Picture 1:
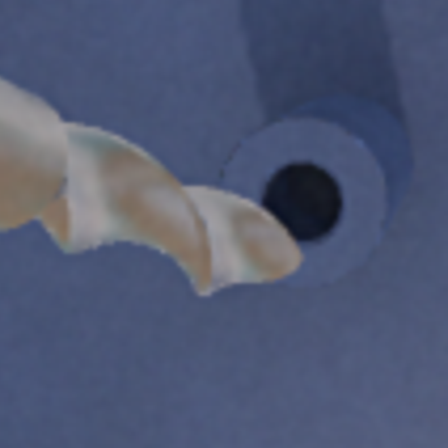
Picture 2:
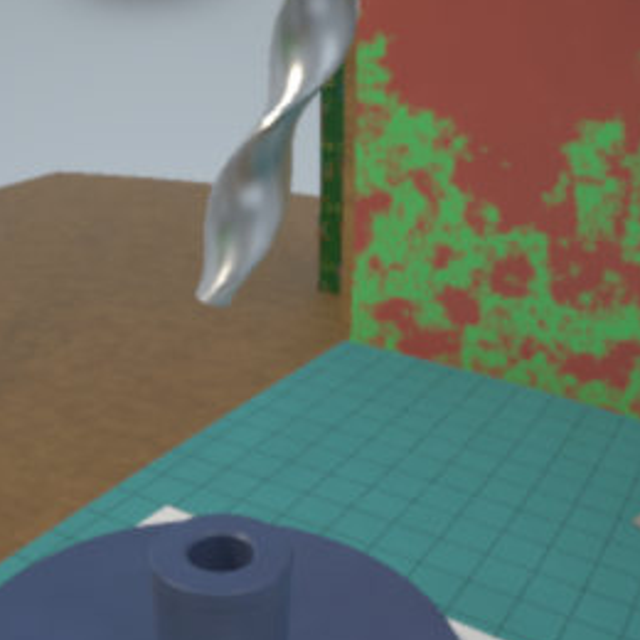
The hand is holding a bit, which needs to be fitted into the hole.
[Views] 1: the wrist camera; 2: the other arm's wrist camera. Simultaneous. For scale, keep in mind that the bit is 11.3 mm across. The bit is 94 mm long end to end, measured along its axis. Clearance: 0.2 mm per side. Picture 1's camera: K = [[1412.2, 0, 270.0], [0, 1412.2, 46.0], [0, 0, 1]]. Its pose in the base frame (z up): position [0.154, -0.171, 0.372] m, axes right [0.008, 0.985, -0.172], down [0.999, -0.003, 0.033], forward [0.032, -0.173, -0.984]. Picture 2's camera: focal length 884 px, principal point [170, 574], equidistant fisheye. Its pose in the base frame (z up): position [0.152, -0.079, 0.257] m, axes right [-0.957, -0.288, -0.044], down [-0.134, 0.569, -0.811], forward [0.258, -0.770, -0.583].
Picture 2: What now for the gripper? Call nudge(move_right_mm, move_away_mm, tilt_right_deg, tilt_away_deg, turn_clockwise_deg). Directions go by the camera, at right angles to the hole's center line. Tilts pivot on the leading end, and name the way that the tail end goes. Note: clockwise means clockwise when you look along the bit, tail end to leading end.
nudge(0.4, 1.9, -21, -8, 0)
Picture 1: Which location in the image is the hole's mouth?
[301, 202]
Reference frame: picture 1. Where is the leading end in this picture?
[256, 260]
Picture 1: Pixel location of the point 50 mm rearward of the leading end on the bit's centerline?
[24, 167]
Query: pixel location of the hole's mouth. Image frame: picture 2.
[220, 550]
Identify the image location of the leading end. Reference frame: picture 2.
[213, 298]
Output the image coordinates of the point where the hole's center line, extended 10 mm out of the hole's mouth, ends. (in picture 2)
[219, 500]
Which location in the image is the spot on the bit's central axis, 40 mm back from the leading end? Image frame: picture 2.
[307, 46]
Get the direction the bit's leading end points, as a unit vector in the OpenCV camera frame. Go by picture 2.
[-0.32, 0.83, 0.46]
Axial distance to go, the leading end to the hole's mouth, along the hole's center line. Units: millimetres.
46.0 mm
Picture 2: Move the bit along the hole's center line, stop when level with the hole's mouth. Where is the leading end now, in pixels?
[218, 556]
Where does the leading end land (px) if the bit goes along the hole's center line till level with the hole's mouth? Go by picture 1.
[314, 202]
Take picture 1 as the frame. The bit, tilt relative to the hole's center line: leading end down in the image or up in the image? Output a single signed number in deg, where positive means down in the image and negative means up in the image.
18
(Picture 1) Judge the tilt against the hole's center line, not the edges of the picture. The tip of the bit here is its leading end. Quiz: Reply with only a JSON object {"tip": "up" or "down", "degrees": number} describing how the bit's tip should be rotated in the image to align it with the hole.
{"tip": "up", "degrees": 18}
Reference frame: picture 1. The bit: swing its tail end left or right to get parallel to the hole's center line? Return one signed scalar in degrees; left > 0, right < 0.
-12
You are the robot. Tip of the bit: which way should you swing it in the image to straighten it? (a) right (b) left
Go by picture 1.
b
